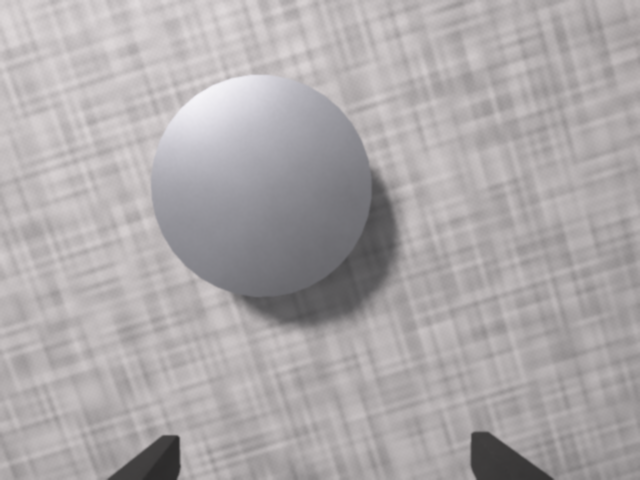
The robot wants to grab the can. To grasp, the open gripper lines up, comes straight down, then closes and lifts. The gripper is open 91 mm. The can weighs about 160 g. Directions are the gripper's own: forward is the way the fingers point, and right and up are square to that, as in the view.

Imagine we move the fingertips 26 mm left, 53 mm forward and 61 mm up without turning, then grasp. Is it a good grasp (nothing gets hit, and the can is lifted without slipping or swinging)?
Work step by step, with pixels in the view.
Open fingertips: (149, 243) and (368, 241)
Their height above the table: 22 mm
Way in: clear.
The fingers overlap it by 13 mm from their tips.
Width at the pads: 78 mm
Once gripped, the pads press on it about 20° from head-on.
Weight: about 160 g
Center of mass: (266, 189), 22 mm horizontally from the middle of where it's gripped
The pads can hold that.
Answer: Yes
